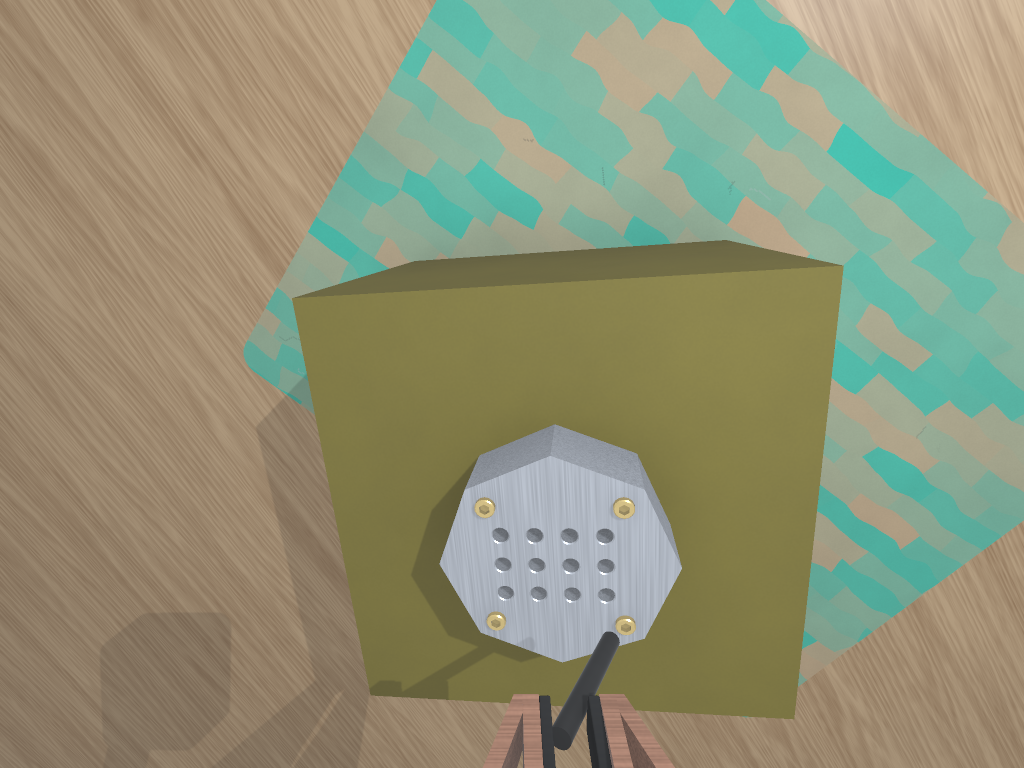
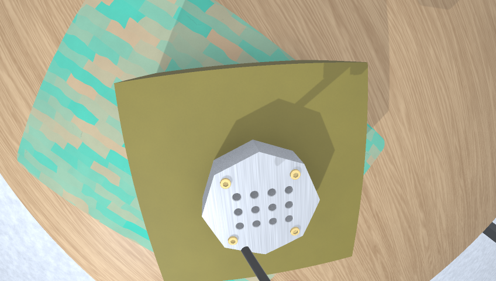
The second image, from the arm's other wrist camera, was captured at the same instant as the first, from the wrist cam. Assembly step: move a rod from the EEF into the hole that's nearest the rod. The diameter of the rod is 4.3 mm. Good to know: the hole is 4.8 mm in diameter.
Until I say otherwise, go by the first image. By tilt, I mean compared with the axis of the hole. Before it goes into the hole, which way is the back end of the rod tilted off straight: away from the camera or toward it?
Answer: The back end is tilted 13° toward the camera.
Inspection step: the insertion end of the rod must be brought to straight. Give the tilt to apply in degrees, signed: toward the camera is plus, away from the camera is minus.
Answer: 13°
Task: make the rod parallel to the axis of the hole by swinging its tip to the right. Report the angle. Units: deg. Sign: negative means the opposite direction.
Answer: -17
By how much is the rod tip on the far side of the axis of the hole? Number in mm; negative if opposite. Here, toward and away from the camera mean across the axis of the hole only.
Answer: -3
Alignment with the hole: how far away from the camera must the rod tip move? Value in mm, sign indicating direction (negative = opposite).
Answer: 3
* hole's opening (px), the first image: [605, 567]
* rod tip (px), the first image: [610, 640]
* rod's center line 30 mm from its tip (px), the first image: [567, 724]
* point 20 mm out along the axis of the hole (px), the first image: [608, 616]
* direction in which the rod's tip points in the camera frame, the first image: [0.44, -0.10, 0.89]
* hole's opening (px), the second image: [238, 212]
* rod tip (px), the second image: [244, 249]
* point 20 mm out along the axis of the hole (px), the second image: [242, 232]
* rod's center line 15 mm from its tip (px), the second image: [259, 271]
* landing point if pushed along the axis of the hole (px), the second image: [238, 216]
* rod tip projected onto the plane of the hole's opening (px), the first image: [606, 559]
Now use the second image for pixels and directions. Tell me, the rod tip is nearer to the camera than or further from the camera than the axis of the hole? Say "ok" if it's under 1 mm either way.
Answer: further
